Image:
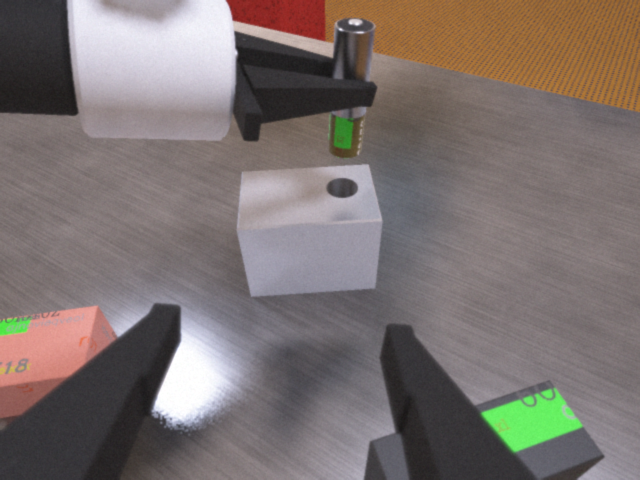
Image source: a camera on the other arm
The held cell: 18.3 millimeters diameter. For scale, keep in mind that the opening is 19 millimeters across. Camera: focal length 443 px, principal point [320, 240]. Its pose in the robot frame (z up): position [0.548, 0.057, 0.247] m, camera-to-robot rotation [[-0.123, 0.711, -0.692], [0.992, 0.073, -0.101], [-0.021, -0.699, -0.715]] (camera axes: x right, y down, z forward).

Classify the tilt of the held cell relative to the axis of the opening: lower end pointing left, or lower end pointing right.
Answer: Left
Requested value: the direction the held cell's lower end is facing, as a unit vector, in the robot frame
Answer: [0.02, -0.05, -1.00]
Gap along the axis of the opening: 27 mm
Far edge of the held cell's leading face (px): [344, 140]
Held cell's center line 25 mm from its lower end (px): [348, 107]
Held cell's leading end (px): [344, 149]
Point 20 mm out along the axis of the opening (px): [342, 159]
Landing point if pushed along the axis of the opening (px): [343, 188]
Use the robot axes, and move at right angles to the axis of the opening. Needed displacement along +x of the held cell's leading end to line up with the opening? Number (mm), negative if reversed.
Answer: 0
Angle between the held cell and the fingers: 78.9°
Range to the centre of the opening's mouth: 26.5 cm
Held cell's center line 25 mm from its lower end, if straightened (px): [345, 107]
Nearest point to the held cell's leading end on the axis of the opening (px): [342, 148]
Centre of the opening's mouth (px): [342, 187]
